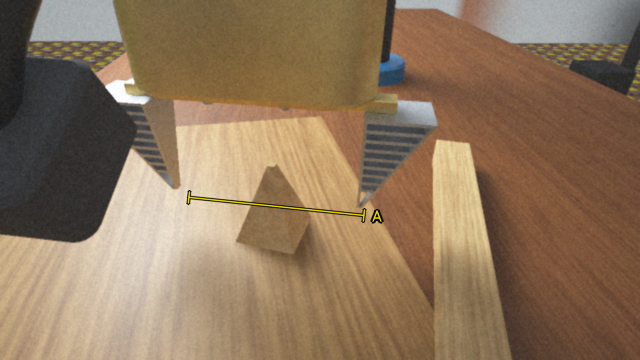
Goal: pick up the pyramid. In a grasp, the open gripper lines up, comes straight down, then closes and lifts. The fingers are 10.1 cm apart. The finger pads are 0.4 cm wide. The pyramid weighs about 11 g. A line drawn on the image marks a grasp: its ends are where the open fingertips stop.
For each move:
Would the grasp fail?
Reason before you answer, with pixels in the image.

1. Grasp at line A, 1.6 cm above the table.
Open fingertips: (188, 197) and (363, 215)
Way in: clear.
The fingers overlap it by 2.7 cm from their tips.
Width at the pads: 2.3 cm
Once gripped, the pads press on it about 20° from head-on.
Weight: about 11 g
Center of mass: (274, 212), 0.1 cm horizontally from the middle of where it's gripped
The pads can hold that.
Answer: No
